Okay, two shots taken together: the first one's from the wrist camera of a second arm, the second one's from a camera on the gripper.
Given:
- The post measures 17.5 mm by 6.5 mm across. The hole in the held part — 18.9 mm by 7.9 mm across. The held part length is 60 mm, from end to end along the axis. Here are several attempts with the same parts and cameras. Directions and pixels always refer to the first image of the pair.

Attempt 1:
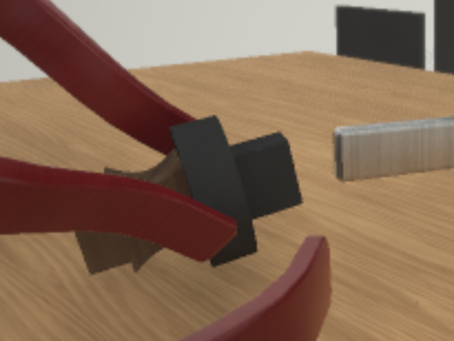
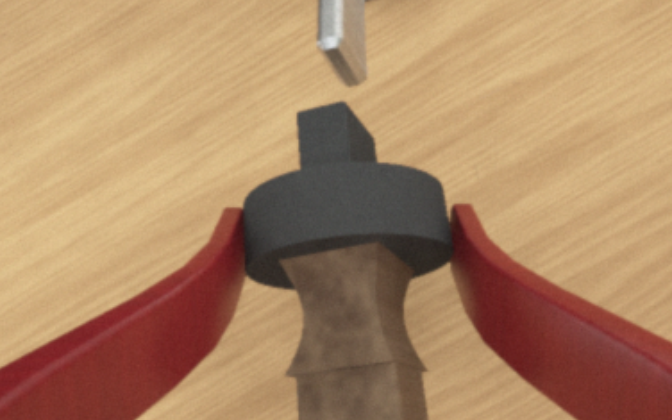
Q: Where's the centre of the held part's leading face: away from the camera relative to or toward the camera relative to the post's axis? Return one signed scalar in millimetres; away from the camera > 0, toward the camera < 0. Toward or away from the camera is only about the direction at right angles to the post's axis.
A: 3.5
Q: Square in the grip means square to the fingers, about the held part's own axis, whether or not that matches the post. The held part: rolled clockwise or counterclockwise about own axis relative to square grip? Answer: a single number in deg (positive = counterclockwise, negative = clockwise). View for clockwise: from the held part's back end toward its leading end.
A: 18
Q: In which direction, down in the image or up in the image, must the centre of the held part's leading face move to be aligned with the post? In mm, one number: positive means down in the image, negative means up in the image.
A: -2.2
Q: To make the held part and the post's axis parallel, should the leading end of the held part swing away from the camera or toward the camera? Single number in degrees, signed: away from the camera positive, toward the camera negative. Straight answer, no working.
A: 2
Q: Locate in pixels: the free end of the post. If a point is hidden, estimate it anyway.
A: (334, 155)
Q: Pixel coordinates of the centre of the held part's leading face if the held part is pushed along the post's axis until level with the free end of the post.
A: (332, 162)

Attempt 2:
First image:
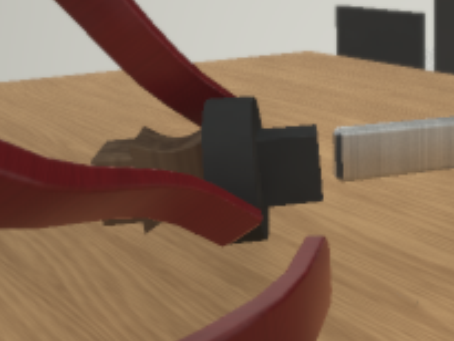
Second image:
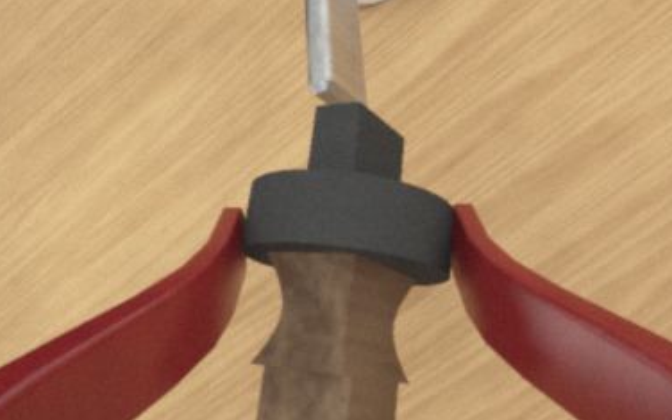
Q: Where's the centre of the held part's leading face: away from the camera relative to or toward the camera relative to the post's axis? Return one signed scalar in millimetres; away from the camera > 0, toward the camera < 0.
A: -5.0
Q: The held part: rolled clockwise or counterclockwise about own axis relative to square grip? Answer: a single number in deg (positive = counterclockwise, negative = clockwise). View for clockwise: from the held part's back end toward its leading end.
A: 29
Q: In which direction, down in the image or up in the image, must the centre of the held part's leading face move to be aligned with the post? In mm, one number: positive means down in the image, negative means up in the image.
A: -1.7
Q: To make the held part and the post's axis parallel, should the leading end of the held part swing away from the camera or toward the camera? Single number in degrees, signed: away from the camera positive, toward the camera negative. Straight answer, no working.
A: 14
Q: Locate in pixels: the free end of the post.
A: (334, 155)
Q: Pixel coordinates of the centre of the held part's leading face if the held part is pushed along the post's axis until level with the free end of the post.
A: (339, 160)

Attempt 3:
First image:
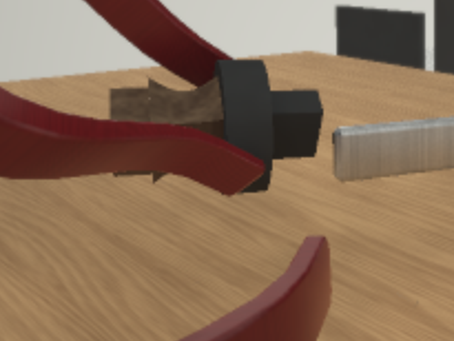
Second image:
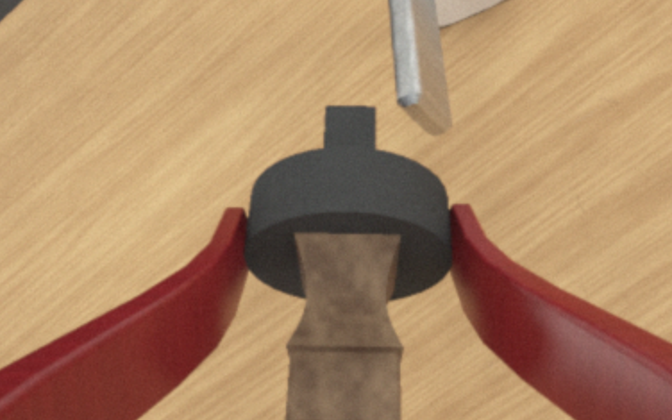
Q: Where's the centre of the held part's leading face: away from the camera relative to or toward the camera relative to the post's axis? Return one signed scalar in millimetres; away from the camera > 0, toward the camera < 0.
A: 12.7
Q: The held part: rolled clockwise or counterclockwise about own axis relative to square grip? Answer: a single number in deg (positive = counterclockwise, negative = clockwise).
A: 0
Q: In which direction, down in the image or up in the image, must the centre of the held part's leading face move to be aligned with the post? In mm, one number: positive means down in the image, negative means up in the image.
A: 10.7
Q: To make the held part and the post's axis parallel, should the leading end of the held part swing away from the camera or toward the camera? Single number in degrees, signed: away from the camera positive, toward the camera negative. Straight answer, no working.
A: 1
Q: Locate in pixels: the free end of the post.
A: (334, 155)
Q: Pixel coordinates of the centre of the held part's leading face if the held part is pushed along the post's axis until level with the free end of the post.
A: (321, 123)

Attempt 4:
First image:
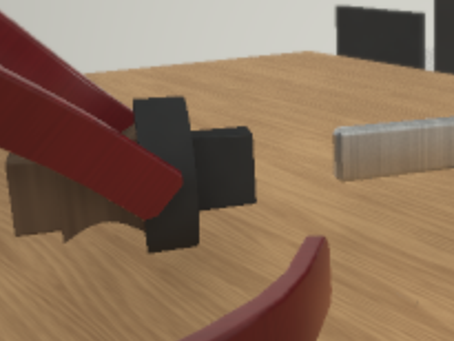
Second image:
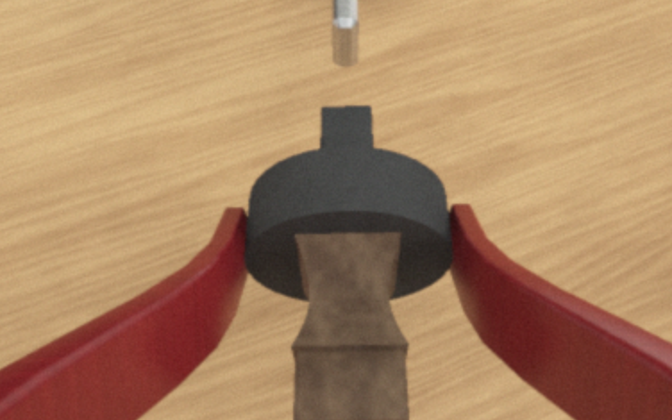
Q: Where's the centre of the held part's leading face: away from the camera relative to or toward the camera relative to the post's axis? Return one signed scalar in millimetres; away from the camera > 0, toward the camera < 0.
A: 0.0
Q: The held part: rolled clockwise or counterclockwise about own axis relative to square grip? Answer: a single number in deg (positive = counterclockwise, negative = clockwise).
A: 0
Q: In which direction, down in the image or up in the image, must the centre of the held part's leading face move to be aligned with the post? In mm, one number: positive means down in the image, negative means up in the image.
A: 0.0
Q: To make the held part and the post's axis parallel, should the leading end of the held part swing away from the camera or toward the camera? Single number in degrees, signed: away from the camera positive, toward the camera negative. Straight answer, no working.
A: 0
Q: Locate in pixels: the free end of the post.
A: (334, 155)
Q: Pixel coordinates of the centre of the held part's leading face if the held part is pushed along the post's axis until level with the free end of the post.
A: (334, 155)

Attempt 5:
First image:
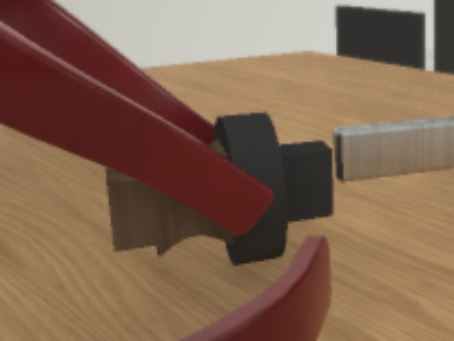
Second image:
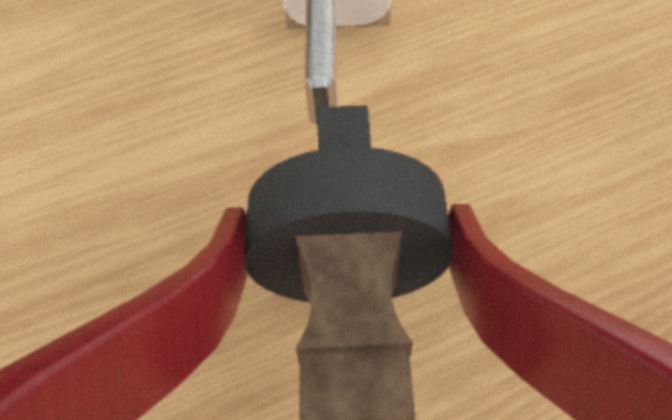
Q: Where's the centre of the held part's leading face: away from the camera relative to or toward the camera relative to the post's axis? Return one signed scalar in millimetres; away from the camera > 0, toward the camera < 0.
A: -2.6
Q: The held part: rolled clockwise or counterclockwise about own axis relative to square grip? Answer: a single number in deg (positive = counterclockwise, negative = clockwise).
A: 0
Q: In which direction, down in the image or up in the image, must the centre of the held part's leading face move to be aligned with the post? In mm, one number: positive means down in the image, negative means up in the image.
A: -6.6
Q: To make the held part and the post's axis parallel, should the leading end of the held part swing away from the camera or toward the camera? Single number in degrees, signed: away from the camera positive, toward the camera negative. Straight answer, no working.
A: -1
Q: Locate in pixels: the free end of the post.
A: (334, 155)
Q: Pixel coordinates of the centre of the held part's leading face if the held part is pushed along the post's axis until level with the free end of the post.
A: (338, 176)

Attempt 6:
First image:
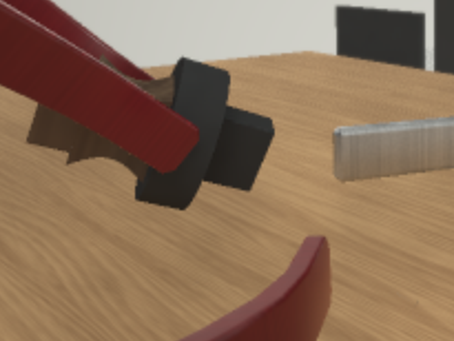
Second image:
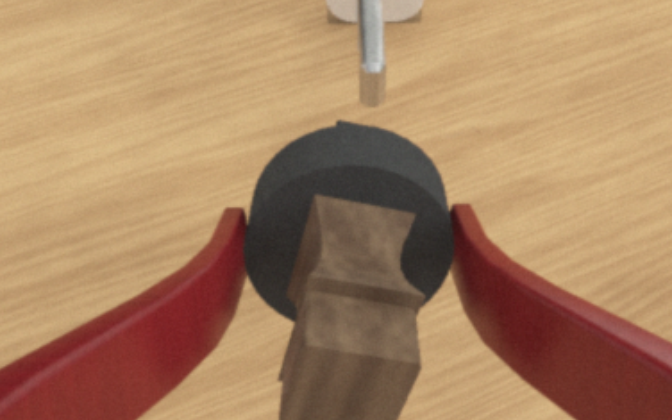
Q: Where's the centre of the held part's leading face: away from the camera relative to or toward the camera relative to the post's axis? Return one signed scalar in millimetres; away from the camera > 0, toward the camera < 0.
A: 5.8
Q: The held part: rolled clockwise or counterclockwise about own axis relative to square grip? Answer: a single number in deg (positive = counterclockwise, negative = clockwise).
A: -14
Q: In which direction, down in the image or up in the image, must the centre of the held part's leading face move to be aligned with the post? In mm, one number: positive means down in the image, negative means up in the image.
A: 2.5
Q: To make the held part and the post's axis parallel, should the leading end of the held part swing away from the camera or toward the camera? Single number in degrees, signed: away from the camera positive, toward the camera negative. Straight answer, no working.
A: -5
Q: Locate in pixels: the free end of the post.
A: (334, 155)
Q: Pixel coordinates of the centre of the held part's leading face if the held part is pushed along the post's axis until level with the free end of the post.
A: (328, 148)
